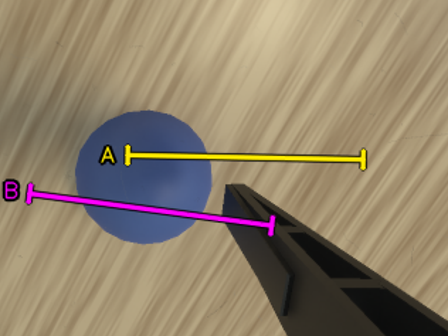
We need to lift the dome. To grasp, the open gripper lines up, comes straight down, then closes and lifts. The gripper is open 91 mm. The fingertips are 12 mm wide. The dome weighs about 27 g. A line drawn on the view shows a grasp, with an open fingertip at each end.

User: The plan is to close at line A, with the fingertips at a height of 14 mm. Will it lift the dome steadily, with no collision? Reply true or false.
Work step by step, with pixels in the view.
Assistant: Open fingertips: (127, 155) and (363, 159)
Way in: a finger hits the dome at (128, 179).
Answer: false
